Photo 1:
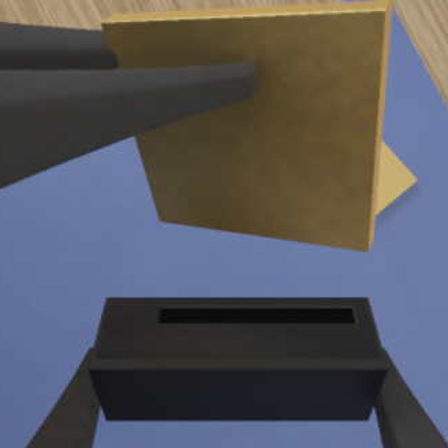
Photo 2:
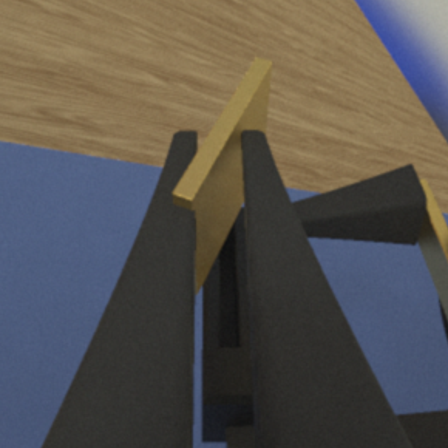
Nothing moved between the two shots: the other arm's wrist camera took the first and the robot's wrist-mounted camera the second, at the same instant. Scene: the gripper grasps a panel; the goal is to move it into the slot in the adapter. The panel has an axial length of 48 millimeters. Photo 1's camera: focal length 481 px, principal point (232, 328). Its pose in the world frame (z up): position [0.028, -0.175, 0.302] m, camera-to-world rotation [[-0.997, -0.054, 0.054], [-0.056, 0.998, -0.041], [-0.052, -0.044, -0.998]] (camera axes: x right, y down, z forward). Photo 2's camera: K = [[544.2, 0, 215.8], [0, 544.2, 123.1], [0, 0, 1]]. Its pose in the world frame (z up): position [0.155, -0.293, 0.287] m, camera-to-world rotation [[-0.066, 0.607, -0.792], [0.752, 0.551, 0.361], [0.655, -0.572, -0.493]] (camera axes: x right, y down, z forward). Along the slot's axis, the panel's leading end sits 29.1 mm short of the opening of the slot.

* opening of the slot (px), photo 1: (257, 314)
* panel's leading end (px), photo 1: (258, 230)
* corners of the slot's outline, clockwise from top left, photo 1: (160, 306), (352, 306), (356, 321), (158, 321)
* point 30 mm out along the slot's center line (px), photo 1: (261, 230)
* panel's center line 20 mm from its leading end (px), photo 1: (249, 156)
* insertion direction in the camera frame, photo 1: [0.00, 0.68, 0.73]
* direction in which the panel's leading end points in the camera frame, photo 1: [0.14, 0.68, 0.71]
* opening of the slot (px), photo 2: (227, 272)
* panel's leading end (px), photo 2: (226, 220)
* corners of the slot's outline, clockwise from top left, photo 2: (218, 214), (233, 214), (240, 345), (220, 345)
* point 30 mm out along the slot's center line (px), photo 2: (230, 217)
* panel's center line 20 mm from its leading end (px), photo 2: (227, 183)
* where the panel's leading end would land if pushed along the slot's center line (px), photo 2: (224, 274)
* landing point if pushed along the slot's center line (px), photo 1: (254, 310)
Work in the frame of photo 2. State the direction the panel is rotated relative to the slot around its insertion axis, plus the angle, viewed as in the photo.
clockwise, 24°
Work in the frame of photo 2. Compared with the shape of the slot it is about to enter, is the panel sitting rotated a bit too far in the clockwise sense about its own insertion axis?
Yes
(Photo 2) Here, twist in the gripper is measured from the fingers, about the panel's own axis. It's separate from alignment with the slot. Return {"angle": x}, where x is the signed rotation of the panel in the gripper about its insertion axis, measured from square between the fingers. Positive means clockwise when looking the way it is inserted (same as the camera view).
{"angle": 24}
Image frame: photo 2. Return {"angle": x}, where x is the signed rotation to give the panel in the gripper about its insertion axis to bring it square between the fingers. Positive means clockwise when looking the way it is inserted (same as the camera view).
{"angle": -24}
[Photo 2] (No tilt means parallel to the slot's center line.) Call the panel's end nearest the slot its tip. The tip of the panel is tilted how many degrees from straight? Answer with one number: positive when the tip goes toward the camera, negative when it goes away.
-8°
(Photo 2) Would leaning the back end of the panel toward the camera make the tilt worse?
Yes
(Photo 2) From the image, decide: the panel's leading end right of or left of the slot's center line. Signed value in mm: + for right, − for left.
-1.3
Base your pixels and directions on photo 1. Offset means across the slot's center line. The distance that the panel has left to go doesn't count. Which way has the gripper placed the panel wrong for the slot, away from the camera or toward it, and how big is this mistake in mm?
Away from the camera, 1.3 mm.
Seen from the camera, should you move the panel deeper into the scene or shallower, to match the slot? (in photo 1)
Shallower
